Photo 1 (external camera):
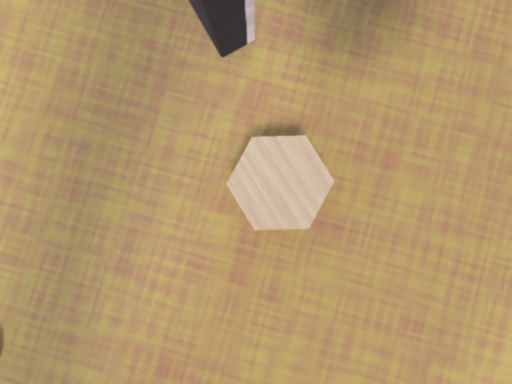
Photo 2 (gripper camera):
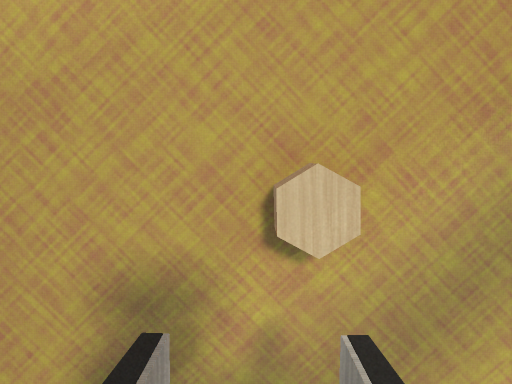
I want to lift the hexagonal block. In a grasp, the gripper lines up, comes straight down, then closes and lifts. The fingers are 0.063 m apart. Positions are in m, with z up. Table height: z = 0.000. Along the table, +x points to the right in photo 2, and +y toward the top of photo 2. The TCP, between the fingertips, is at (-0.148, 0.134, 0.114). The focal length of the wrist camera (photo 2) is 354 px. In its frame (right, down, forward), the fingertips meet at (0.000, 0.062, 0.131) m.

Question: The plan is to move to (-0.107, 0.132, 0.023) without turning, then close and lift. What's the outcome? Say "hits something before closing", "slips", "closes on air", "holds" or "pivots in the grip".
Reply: closes on air

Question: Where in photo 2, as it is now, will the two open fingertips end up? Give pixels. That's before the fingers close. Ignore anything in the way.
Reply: (269, 282) and (369, 283)
